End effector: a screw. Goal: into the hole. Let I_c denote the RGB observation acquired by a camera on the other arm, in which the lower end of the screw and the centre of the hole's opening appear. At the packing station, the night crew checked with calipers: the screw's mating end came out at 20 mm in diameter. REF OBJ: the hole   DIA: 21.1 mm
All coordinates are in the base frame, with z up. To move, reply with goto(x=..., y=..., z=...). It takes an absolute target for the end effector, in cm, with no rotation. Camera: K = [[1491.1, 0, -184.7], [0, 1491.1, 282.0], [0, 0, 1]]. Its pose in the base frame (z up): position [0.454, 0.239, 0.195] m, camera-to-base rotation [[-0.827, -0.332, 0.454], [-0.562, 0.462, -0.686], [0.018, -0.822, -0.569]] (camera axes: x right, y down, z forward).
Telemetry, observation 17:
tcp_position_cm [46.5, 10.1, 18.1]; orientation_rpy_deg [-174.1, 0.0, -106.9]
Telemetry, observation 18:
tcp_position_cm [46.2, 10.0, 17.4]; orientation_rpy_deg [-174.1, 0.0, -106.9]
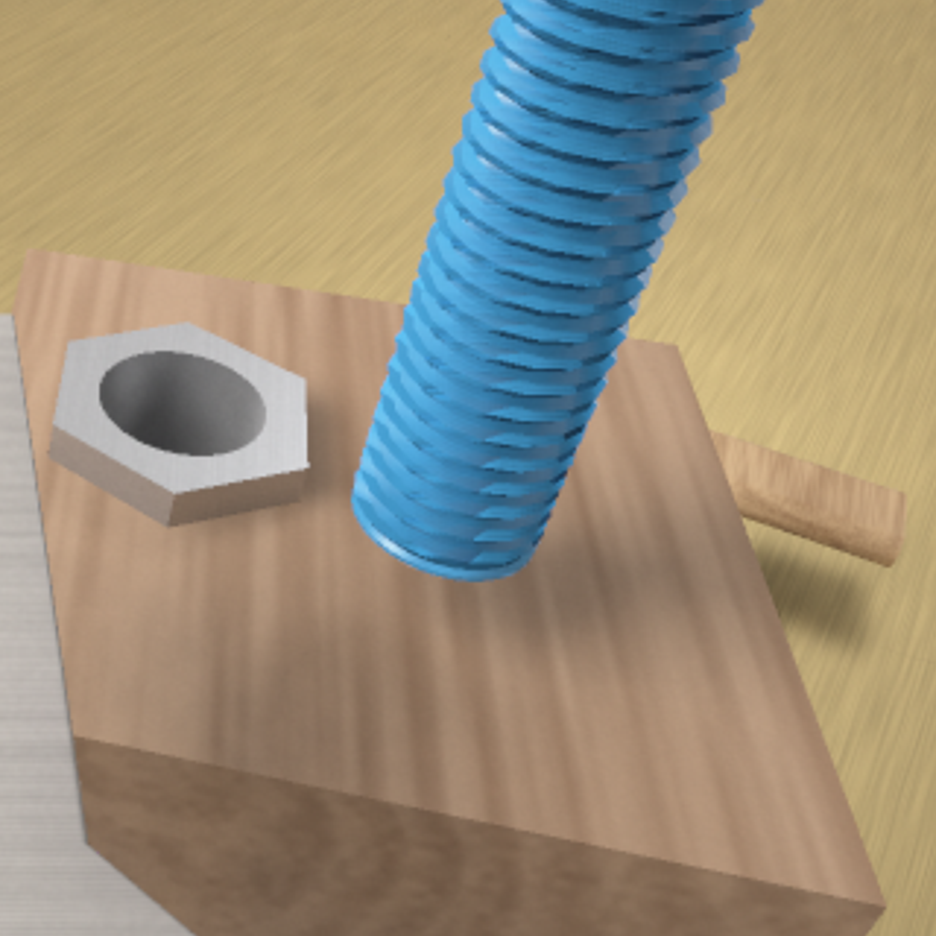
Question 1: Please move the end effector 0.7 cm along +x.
goto(x=46.9, y=10.0, z=17.4)
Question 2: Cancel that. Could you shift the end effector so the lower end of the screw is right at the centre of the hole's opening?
goto(x=49.6, y=8.9, z=16.7)
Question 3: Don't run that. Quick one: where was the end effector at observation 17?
[46.5, 10.1, 18.1]
